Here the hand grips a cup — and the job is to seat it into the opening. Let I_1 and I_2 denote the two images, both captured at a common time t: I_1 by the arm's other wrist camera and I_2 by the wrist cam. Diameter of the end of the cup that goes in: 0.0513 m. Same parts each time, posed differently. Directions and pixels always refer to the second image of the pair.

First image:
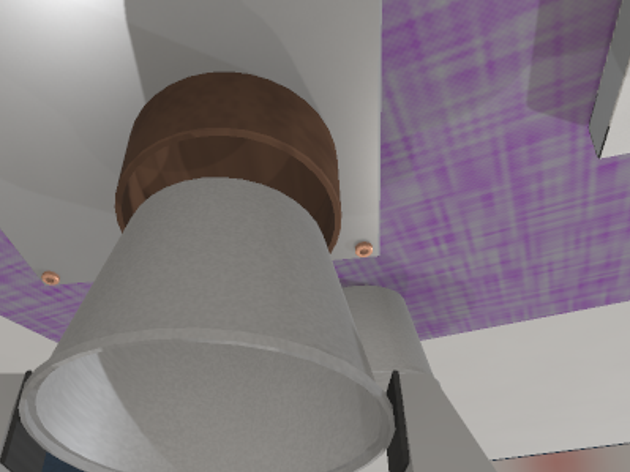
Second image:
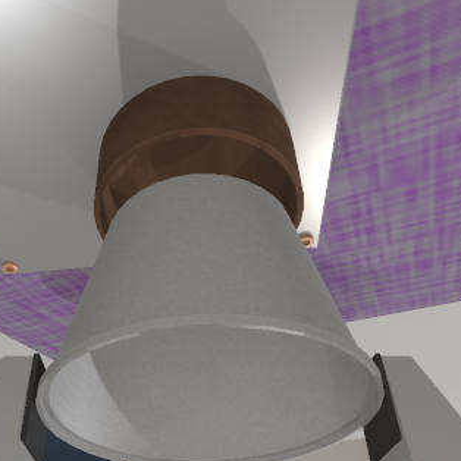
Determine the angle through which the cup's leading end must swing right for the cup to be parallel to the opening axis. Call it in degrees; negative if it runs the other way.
0
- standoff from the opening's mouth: 10.8 mm

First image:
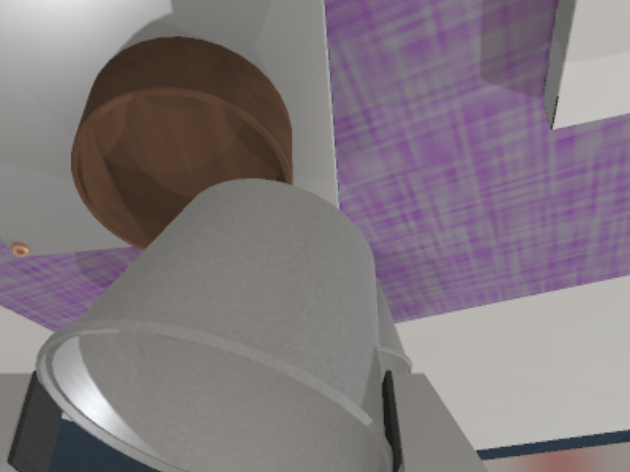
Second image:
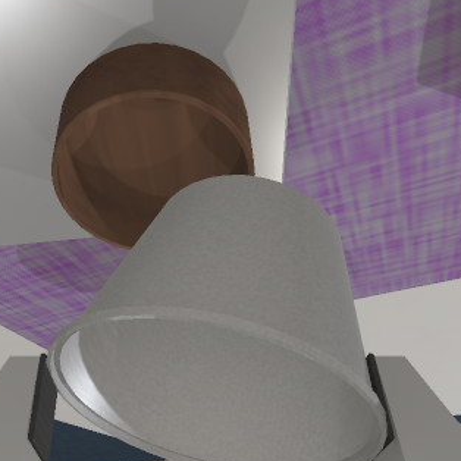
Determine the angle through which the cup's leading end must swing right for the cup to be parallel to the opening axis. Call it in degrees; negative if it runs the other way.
-15
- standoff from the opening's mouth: 24.0 mm

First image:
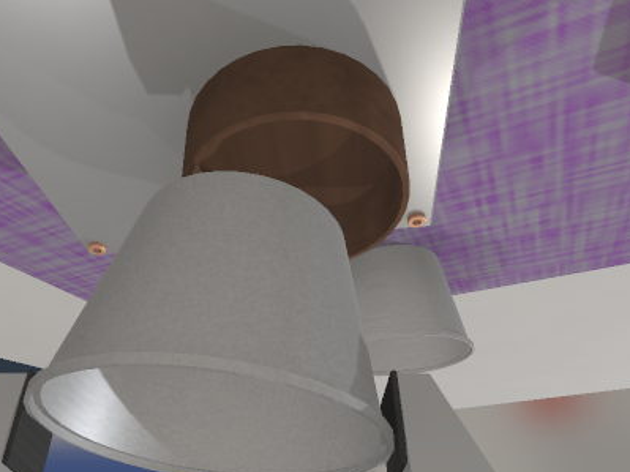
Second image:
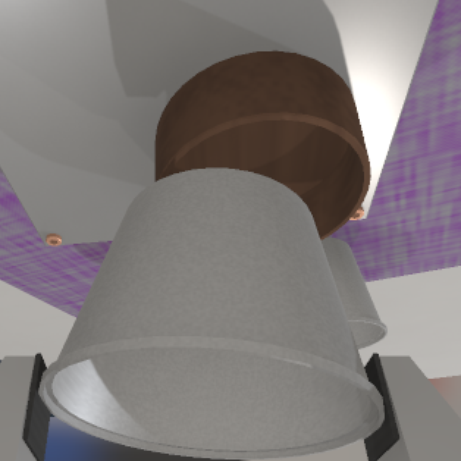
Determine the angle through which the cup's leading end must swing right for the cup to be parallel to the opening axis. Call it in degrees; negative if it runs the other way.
-6
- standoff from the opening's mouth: 14.1 mm

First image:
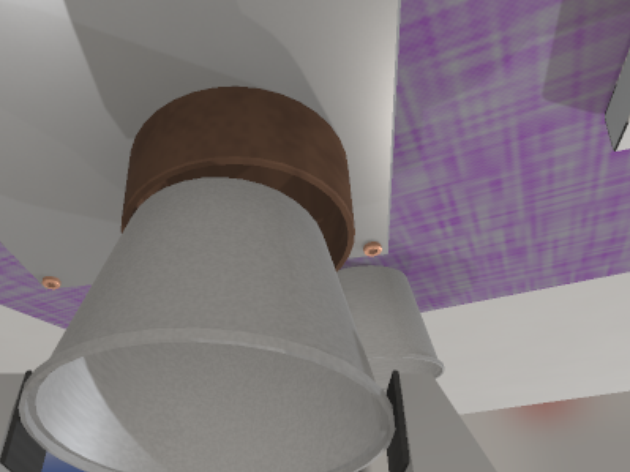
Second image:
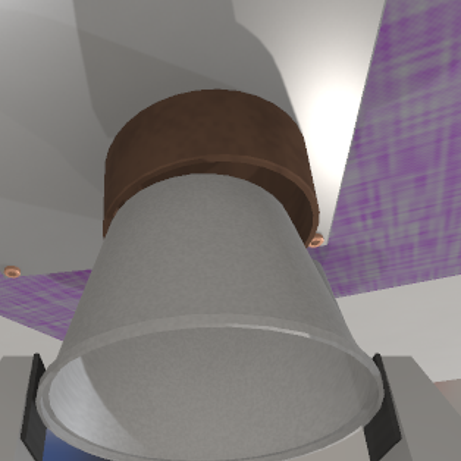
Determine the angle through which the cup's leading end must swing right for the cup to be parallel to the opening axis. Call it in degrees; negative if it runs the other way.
-1
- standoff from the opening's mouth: 3.5 mm

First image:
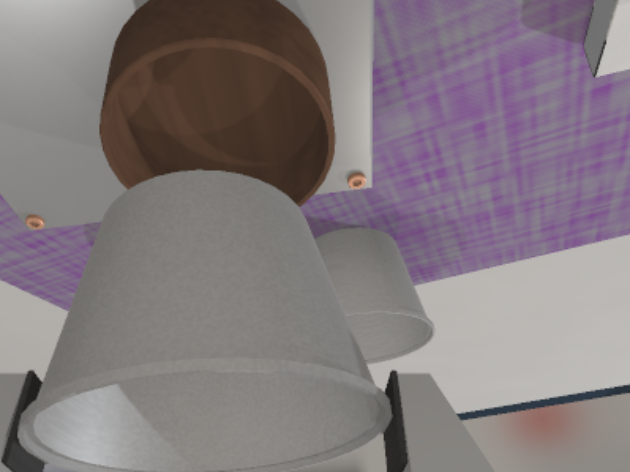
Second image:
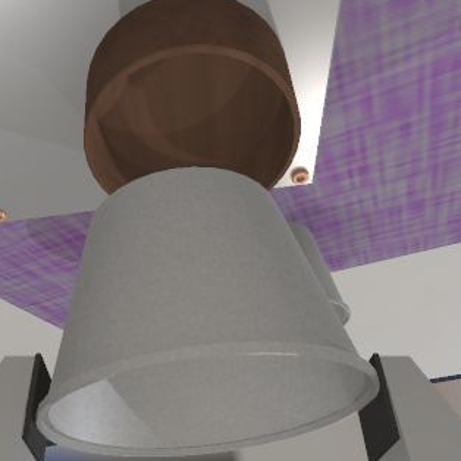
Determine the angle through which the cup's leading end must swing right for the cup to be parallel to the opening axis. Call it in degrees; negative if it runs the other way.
2
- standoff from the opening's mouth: 24.4 mm
